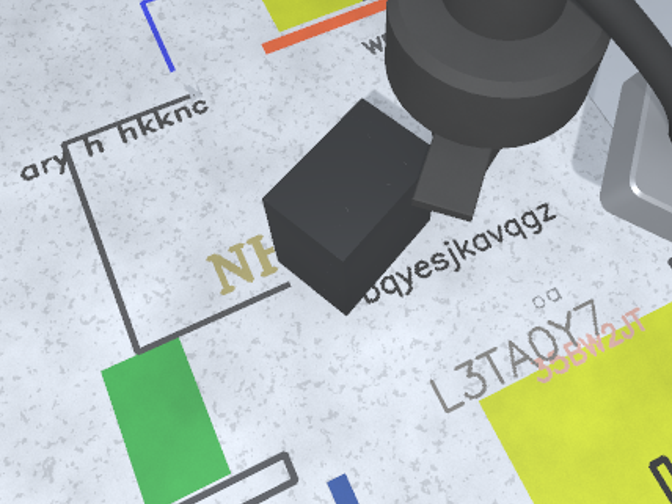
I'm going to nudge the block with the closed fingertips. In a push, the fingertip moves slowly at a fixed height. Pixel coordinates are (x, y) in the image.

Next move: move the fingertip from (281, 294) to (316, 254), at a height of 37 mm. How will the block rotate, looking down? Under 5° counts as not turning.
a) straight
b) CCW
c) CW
a
